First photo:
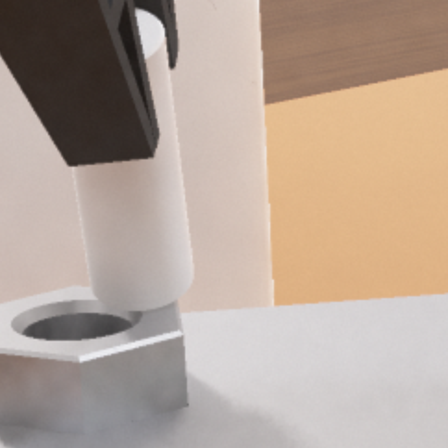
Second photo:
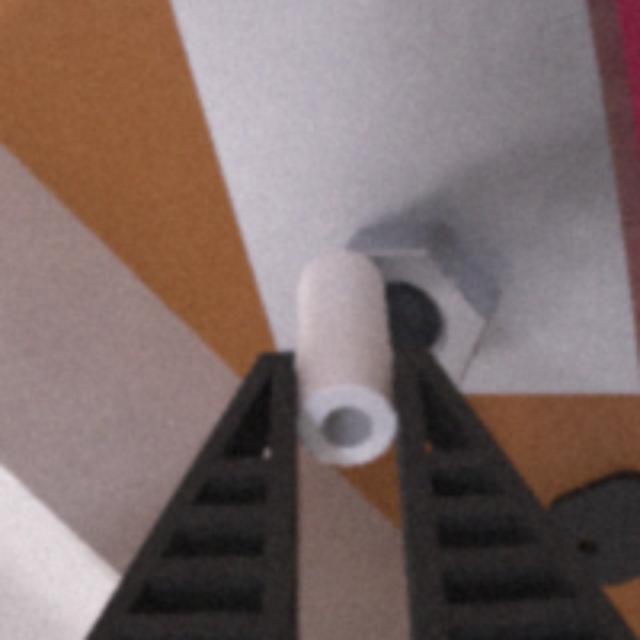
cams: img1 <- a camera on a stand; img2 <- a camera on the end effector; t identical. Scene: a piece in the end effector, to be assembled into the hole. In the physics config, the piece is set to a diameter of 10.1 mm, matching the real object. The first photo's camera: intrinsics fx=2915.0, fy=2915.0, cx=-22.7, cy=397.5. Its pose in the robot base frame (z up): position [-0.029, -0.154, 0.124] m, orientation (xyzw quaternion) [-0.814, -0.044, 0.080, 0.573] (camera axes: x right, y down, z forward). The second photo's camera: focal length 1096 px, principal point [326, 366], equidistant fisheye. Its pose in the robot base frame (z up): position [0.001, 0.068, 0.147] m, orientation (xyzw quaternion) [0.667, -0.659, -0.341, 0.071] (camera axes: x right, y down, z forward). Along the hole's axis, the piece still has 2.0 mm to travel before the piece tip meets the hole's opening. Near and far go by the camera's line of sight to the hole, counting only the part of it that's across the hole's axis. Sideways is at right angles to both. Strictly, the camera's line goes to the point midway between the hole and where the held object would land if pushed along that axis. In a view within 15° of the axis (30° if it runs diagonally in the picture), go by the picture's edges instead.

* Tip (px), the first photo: [141, 277]
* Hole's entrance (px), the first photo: [76, 319]
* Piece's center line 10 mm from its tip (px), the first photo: [130, 195]
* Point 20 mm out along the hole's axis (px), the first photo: [61, 115]
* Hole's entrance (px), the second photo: [399, 323]
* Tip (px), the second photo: [341, 286]
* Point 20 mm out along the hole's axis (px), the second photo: [343, 417]
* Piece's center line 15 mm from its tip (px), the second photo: [344, 354]
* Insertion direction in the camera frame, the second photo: [0.36, -0.54, 0.76]
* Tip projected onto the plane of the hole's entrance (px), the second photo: [347, 278]
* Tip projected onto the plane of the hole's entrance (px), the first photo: [143, 297]
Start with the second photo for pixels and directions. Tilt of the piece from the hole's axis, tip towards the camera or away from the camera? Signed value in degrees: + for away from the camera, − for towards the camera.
+11.7
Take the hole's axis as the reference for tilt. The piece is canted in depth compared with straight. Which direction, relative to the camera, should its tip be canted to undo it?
Toward the camera
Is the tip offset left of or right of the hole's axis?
Left
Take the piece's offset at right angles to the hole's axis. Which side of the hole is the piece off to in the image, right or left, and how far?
Left, 8.5 mm
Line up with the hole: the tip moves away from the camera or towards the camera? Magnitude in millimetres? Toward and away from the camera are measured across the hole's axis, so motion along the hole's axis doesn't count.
1.3 mm away
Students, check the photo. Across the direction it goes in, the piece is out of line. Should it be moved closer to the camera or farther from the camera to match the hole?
Farther
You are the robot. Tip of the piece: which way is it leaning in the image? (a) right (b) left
b
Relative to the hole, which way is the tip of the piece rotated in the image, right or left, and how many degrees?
Left, 18.5 degrees
